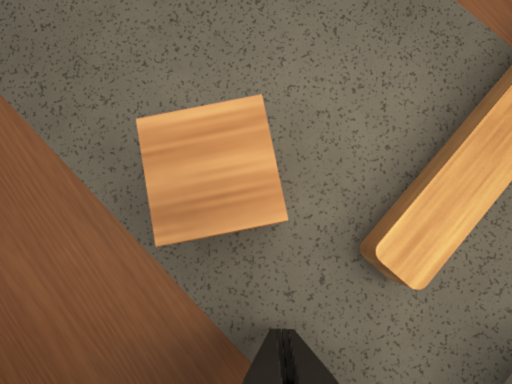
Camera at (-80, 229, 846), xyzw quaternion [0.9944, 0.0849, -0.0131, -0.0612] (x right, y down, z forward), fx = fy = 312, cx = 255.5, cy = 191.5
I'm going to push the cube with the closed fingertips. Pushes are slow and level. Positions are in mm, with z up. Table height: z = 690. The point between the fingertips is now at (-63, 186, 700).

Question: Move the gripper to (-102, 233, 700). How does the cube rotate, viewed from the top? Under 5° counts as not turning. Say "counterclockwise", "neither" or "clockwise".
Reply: clockwise
